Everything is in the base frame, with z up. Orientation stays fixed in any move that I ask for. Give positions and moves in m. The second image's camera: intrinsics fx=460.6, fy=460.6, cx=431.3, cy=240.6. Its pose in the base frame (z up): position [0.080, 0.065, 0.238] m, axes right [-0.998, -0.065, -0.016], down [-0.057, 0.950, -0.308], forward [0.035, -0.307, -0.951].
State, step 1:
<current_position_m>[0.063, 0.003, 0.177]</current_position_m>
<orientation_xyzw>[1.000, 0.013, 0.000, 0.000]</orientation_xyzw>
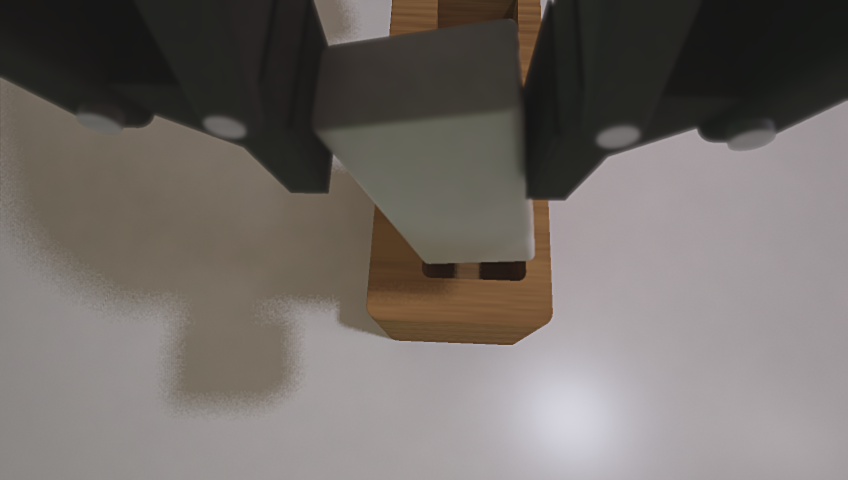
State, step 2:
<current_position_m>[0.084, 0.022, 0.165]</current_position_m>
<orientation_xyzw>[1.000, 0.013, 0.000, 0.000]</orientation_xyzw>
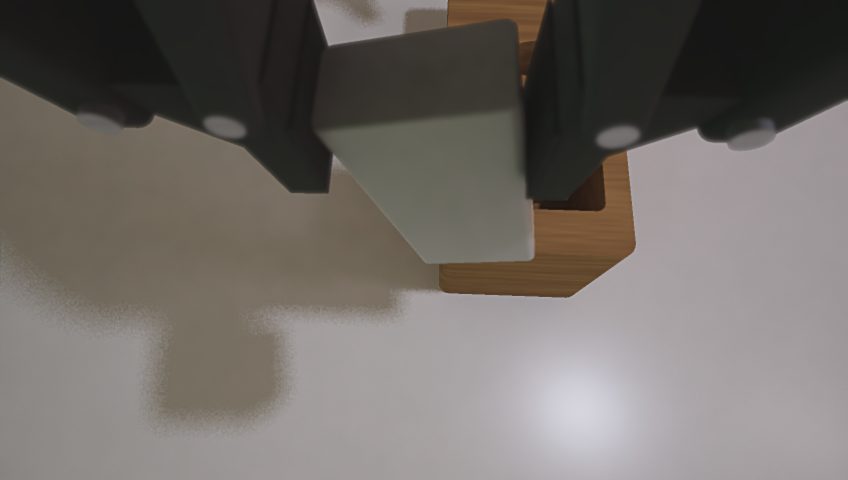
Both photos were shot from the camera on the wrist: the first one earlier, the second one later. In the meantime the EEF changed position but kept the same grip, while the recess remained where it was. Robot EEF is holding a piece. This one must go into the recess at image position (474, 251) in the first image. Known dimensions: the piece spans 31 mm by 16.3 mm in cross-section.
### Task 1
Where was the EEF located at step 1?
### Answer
[0.063, 0.003, 0.177]
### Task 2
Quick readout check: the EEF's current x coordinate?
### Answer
0.084 m
